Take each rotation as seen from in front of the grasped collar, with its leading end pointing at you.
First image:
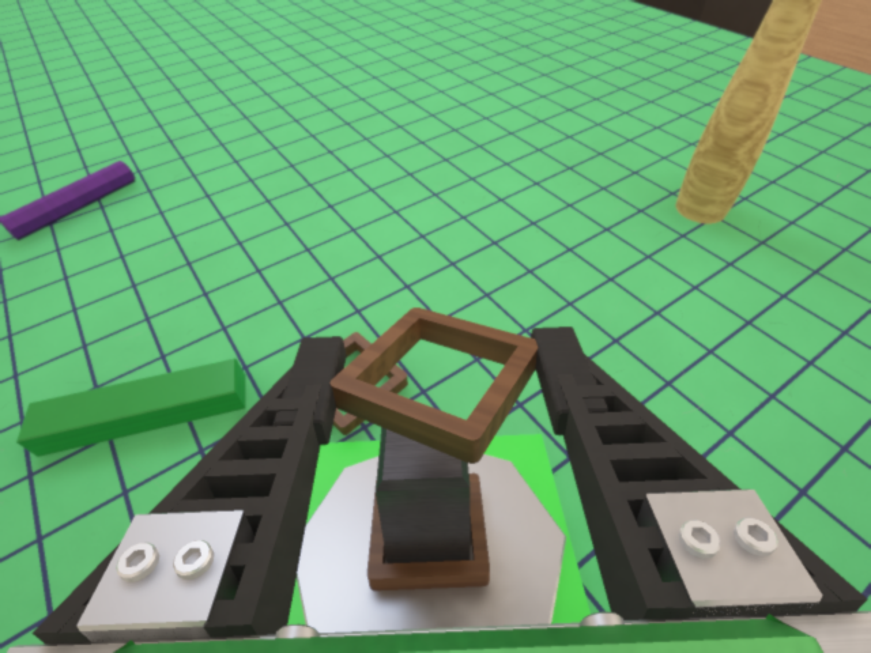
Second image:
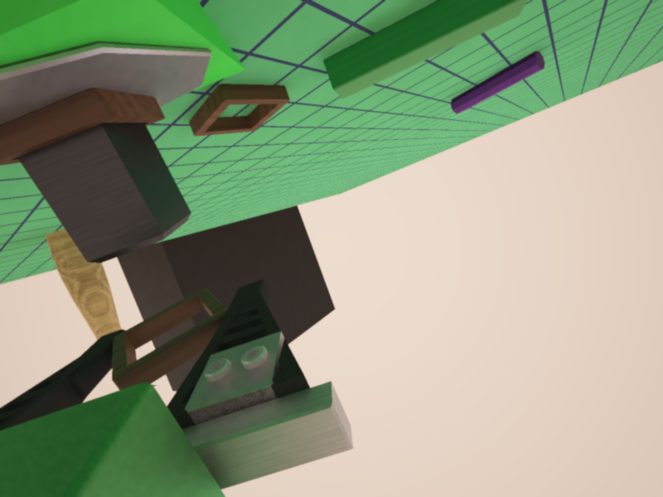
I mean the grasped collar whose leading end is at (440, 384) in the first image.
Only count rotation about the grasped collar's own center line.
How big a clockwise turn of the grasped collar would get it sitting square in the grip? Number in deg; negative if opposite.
+30.8

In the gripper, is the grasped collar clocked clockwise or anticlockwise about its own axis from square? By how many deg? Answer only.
anticlockwise, 30.8 degrees
